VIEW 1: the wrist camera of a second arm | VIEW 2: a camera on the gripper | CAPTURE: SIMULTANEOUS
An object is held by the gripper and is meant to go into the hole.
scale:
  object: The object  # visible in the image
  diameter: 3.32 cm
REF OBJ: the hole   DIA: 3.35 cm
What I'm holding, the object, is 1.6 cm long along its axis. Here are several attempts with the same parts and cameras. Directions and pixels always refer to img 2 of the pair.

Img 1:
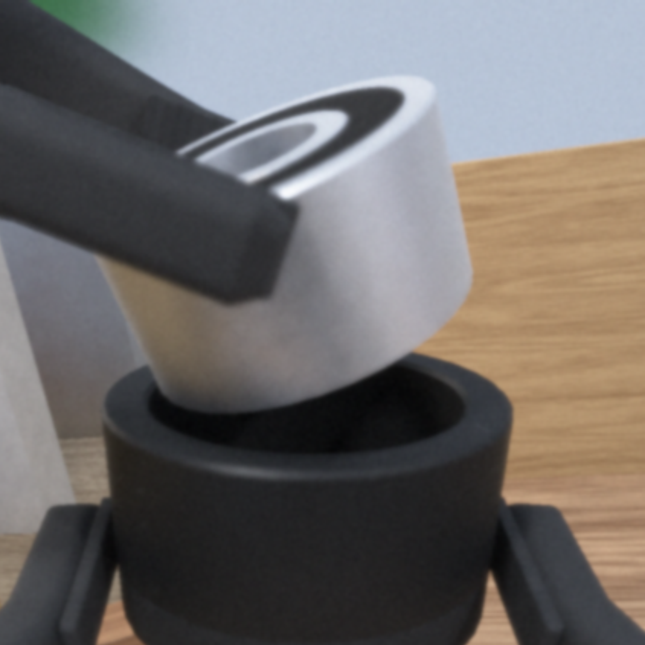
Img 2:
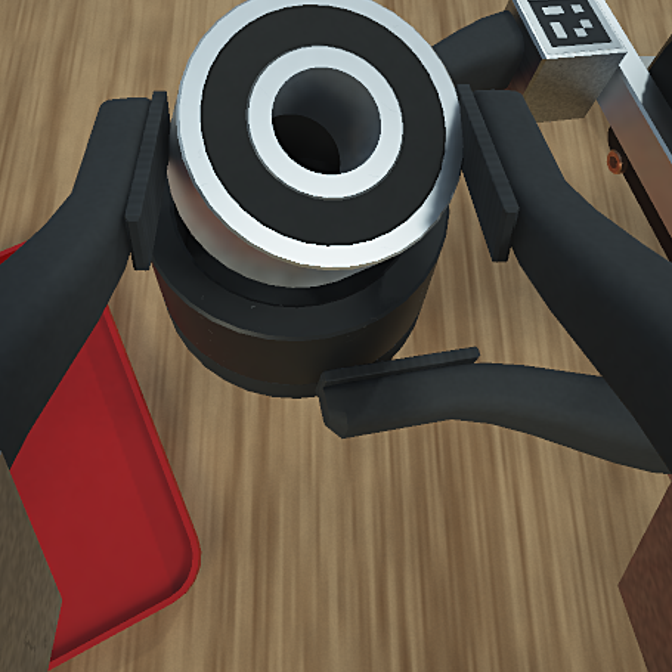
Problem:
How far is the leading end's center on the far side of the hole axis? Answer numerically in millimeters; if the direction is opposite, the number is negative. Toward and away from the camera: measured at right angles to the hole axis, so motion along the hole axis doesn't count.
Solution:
0.0
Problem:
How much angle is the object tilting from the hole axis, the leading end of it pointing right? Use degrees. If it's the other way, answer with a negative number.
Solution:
-13
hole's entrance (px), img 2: [293, 191]

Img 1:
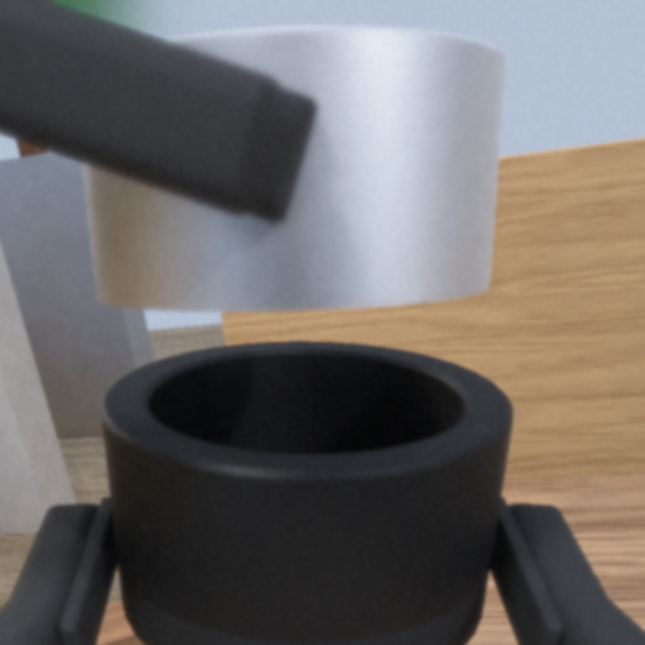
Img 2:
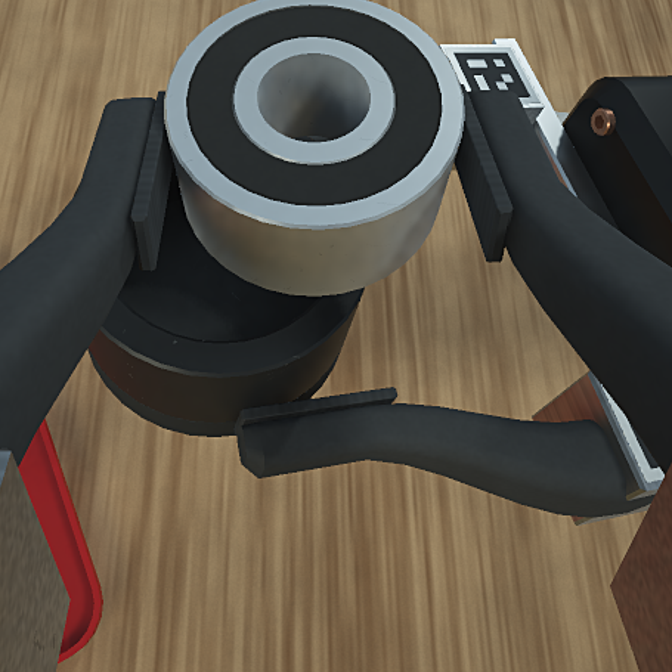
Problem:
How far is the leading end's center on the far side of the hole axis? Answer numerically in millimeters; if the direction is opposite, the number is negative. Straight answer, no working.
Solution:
1.5
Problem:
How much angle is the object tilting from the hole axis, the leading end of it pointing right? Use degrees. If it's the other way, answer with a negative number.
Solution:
6
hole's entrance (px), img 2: [221, 226]

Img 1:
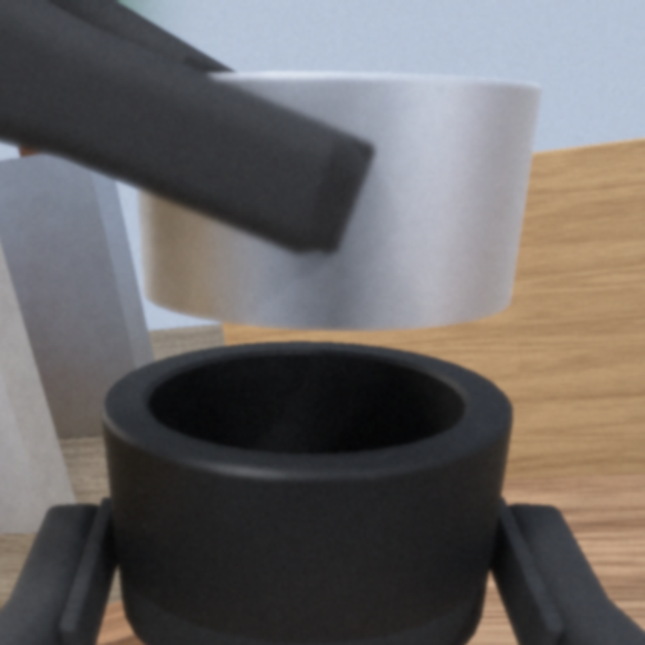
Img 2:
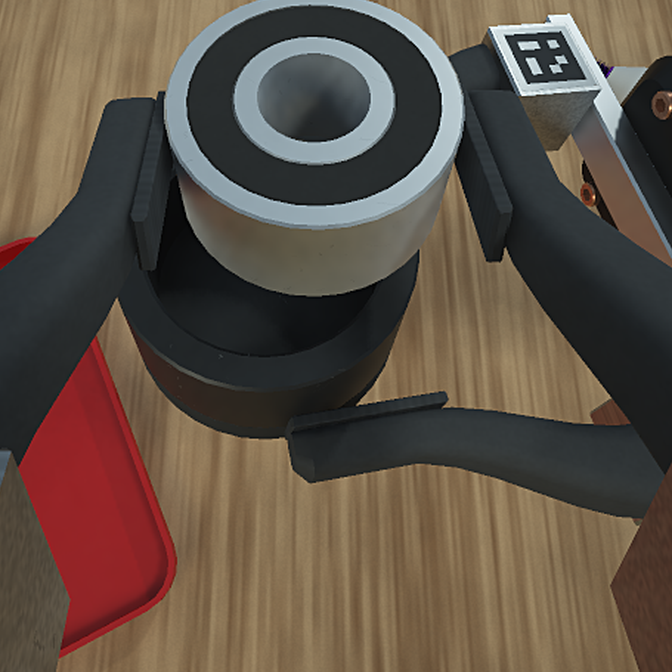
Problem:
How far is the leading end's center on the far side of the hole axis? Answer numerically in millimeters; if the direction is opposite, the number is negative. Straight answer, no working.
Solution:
2.6
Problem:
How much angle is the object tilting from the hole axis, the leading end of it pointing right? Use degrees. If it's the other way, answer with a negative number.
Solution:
1
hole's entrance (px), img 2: [264, 235]

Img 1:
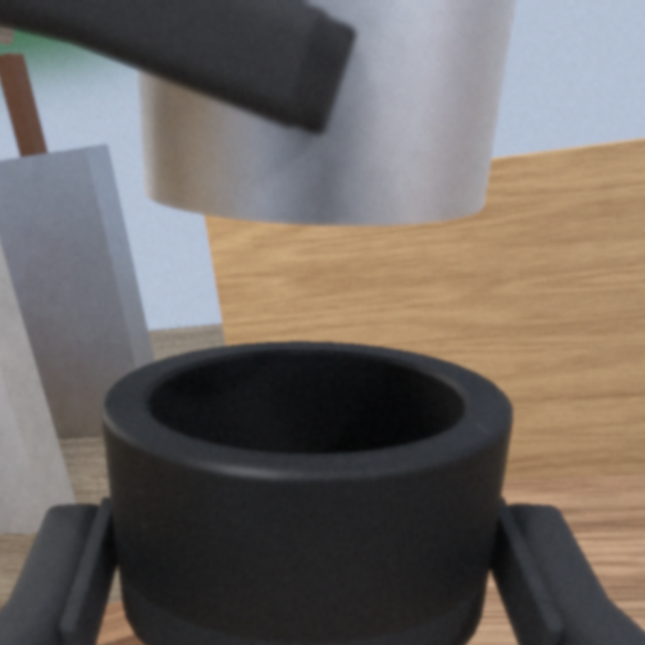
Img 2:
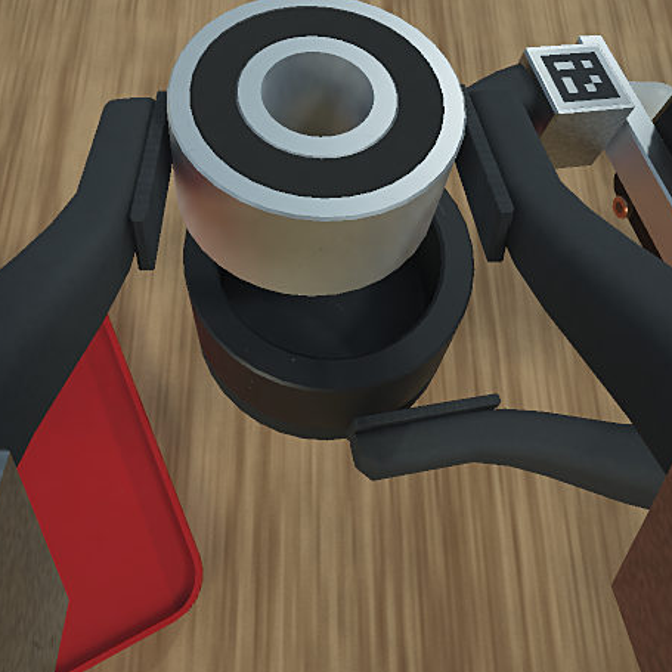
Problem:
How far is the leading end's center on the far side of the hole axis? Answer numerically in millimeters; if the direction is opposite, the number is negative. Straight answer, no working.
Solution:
-0.6
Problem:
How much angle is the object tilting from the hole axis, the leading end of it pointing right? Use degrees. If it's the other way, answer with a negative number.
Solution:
-3
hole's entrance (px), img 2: [328, 246]

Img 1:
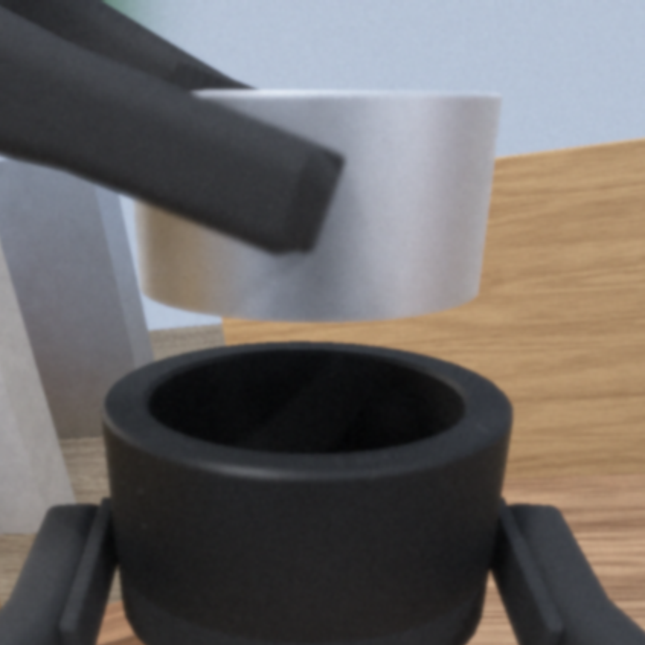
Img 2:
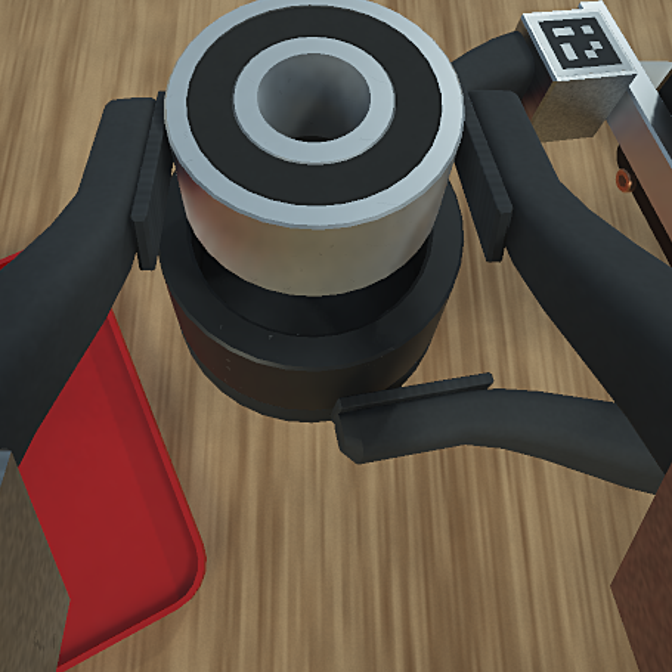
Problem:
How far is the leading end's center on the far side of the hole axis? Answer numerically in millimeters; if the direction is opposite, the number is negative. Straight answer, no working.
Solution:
0.0
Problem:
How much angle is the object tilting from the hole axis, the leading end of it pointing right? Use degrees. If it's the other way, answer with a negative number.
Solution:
0
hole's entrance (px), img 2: [309, 219]

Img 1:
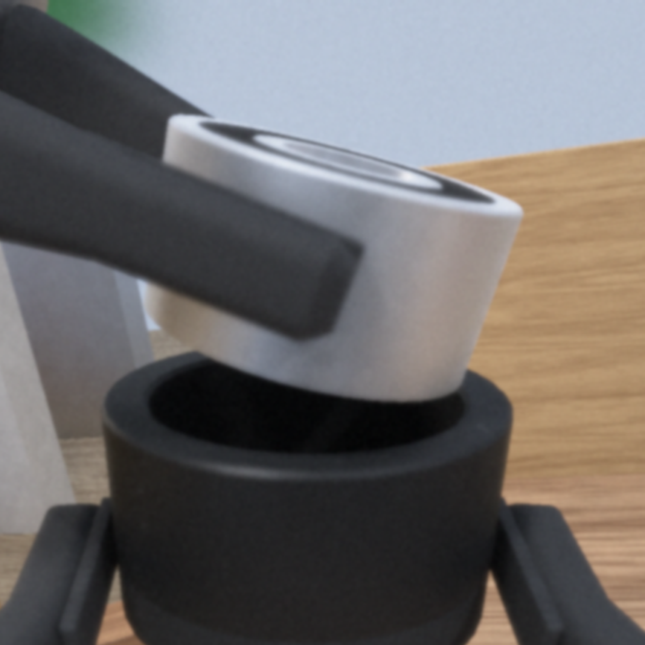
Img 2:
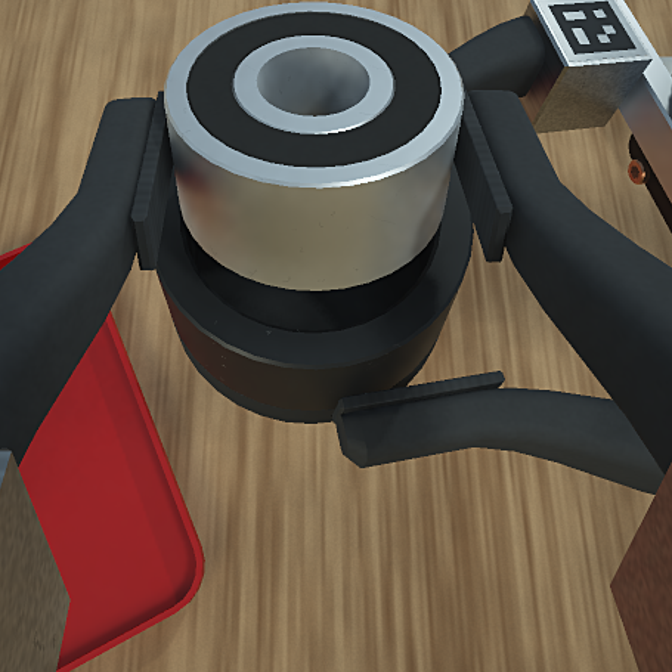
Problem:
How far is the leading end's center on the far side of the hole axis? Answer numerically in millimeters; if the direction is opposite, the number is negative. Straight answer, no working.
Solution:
-0.1
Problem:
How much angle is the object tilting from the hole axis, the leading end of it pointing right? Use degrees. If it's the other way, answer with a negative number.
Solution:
1
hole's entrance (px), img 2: [310, 208]
